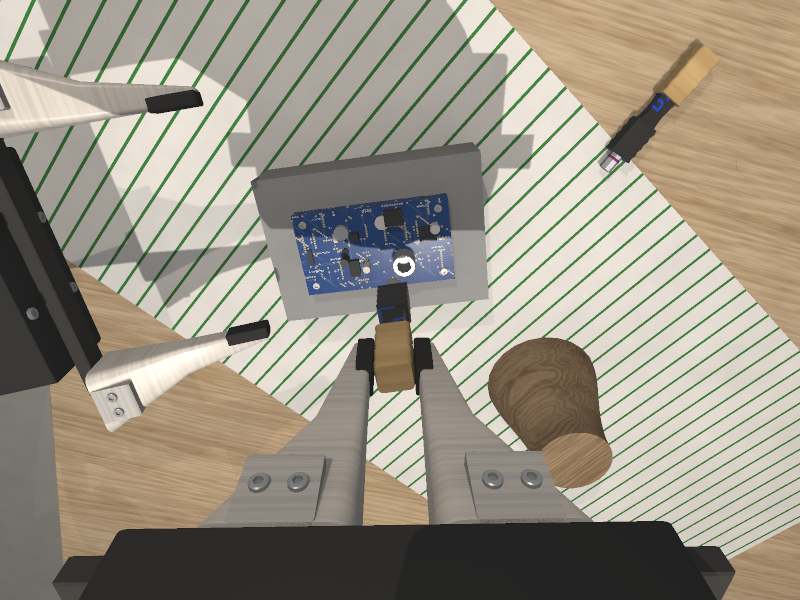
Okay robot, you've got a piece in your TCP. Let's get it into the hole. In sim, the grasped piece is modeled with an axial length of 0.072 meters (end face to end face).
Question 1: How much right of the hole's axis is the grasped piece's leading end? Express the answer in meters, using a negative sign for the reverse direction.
-0.0048
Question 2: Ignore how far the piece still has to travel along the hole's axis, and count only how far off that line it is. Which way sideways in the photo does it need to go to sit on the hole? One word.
right
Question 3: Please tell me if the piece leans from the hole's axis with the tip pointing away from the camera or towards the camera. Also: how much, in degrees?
Towards, 2 deg
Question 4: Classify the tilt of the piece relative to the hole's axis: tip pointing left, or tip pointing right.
Left
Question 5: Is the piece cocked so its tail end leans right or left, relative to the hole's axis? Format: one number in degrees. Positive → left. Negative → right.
-2
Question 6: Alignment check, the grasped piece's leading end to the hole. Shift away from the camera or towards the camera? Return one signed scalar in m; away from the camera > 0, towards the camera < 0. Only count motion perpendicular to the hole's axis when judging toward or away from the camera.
+0.0017
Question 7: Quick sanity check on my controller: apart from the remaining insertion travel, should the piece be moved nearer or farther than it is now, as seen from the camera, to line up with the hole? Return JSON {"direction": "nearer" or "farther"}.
{"direction": "farther"}
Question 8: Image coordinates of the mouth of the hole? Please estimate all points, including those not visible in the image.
(404, 266)
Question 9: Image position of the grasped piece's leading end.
(393, 284)
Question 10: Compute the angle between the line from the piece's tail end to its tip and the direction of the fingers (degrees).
0 deg
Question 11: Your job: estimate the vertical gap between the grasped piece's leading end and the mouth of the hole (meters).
0.0270 m
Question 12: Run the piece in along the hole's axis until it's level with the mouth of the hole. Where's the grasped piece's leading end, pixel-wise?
(395, 263)
